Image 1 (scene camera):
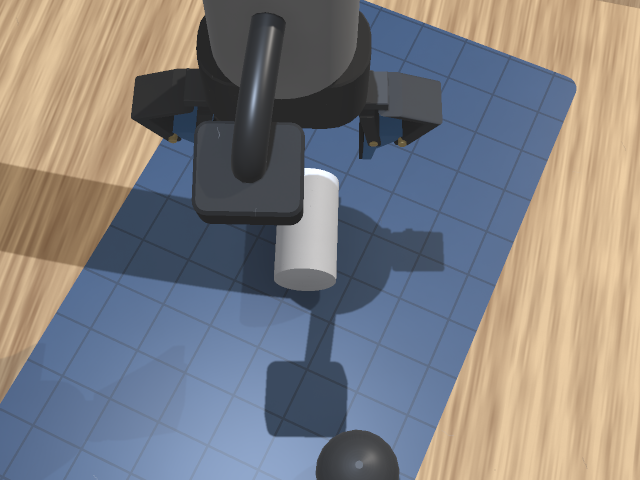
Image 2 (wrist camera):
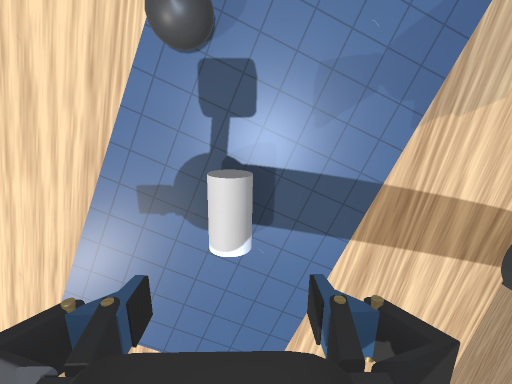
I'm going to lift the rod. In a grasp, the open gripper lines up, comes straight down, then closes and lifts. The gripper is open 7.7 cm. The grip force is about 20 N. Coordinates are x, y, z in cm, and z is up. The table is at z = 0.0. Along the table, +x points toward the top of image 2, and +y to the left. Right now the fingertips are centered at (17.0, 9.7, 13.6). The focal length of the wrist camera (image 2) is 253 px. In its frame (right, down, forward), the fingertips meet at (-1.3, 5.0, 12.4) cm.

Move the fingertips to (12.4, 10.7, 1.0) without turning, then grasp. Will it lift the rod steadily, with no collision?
No

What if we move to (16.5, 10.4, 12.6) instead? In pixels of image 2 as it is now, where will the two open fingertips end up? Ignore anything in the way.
(146, 289) and (290, 288)

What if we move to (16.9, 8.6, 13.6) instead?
(175, 296) and (331, 295)

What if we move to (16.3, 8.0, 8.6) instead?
(205, 255) and (316, 255)

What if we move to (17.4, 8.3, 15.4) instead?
(168, 314) and (350, 312)

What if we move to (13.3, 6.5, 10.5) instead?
(226, 312) and (344, 311)

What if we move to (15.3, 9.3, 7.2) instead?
(192, 258) and (294, 257)

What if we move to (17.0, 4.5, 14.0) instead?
(258, 298) and (416, 297)

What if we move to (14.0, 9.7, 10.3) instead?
(175, 300) and (294, 299)
